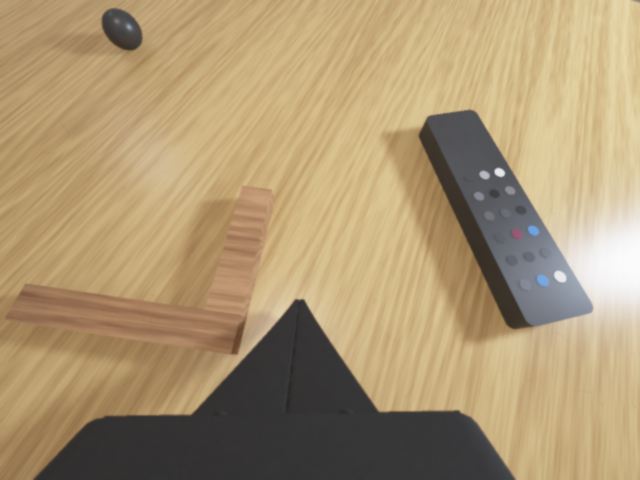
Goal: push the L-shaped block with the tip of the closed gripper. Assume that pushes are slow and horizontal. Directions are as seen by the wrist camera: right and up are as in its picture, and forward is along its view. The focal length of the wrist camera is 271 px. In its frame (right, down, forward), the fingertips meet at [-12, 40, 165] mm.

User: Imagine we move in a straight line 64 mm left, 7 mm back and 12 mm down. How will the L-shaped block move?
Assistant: It slides, and turns clockwise by about 15° (seen from above).
